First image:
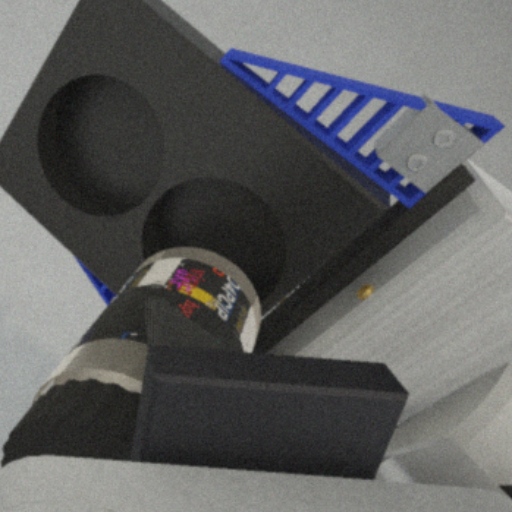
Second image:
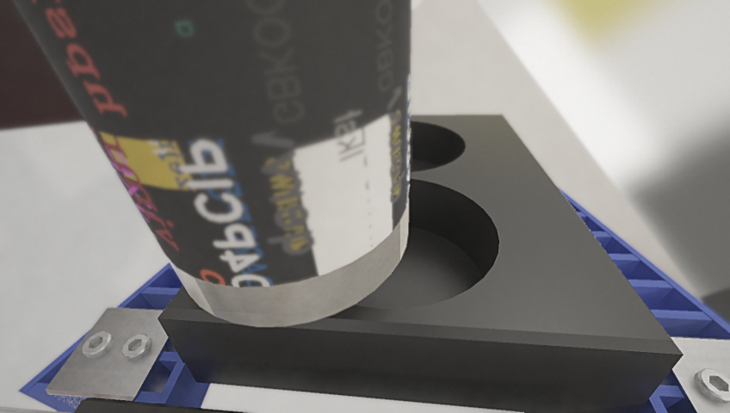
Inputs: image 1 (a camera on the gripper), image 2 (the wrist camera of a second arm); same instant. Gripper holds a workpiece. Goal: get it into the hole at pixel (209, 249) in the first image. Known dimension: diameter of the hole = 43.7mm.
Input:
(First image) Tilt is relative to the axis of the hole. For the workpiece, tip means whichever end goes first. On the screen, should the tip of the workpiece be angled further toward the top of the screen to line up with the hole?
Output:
No
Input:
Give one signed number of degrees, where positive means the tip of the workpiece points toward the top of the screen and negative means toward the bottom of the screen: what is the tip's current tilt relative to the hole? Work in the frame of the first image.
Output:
3
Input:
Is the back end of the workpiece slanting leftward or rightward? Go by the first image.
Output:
It slants rightward.
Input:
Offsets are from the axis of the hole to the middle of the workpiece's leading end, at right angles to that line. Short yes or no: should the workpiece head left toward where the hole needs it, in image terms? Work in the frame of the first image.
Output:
No
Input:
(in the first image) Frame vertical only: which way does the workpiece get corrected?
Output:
Toward the top
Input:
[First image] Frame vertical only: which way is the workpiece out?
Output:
Toward the bottom
